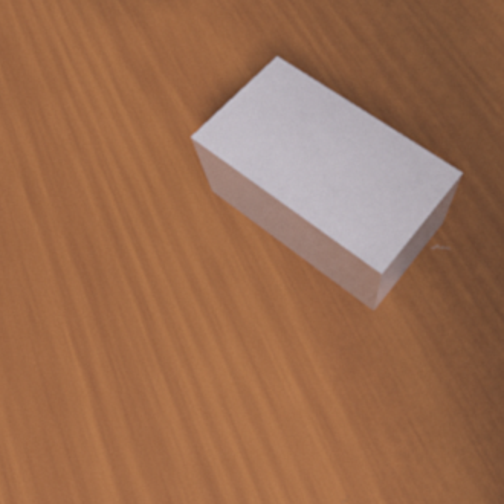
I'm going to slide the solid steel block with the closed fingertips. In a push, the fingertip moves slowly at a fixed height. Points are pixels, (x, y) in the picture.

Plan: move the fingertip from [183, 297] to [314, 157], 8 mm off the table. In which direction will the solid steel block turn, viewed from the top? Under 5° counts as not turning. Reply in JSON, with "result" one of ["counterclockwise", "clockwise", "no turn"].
{"result": "clockwise"}
